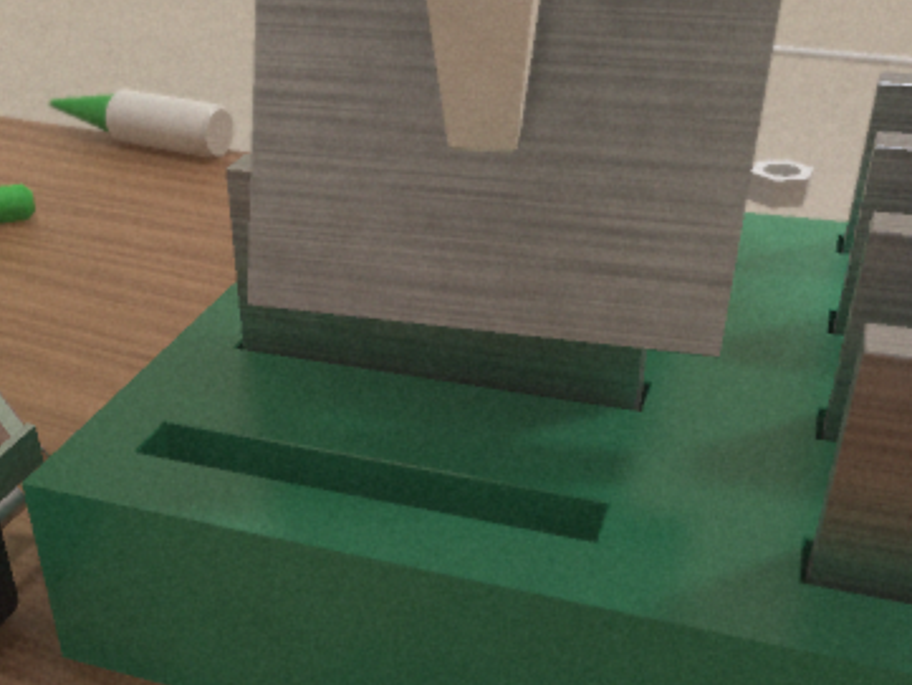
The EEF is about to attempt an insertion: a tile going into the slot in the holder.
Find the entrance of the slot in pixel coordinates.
[360, 475]

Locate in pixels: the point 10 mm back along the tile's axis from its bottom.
[484, 240]

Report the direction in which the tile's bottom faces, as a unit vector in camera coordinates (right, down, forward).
[-0.05, 0.94, 0.35]

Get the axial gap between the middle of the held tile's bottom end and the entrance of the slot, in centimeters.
1.38 cm

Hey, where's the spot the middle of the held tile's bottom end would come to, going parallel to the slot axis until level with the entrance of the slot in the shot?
[473, 424]

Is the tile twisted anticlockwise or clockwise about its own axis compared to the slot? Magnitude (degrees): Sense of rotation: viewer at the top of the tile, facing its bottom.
anticlockwise, 7.4°

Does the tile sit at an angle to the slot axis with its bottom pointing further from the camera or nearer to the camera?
nearer

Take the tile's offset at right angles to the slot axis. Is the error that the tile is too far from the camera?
Yes

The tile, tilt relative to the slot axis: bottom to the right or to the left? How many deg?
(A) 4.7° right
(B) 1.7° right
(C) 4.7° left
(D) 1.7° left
C

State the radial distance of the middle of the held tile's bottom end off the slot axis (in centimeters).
1.78 cm
